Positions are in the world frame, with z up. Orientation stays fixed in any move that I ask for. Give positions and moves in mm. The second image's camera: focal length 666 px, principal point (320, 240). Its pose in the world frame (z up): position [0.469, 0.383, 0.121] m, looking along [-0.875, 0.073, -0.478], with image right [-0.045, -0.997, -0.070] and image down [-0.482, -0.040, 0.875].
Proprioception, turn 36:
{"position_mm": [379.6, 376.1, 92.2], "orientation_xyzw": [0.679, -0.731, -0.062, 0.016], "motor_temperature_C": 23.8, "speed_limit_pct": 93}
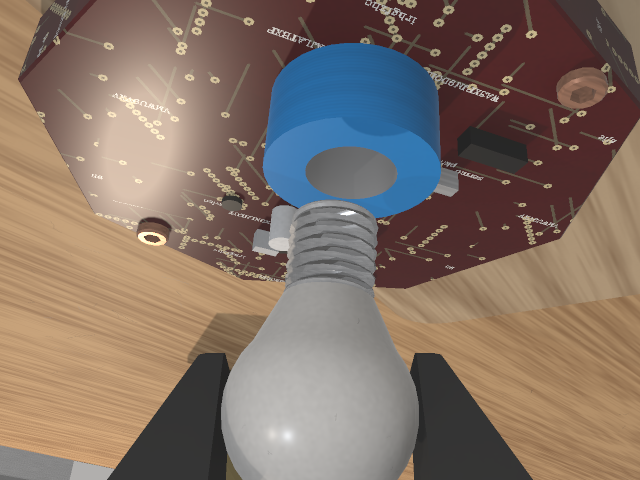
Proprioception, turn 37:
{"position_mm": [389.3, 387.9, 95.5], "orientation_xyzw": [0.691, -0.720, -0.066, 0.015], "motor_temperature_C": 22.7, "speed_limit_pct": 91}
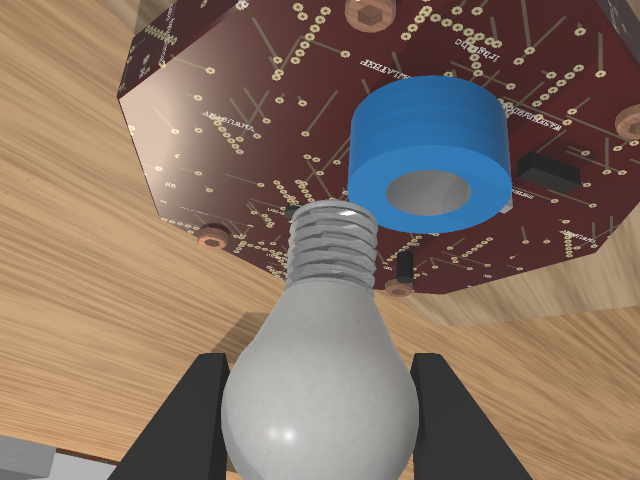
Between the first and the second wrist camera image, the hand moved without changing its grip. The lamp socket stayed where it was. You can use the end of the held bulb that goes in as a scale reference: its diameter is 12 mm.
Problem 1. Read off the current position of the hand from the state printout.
[389.3, 387.9, 95.5]

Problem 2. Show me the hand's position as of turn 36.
[379.6, 376.1, 92.2]
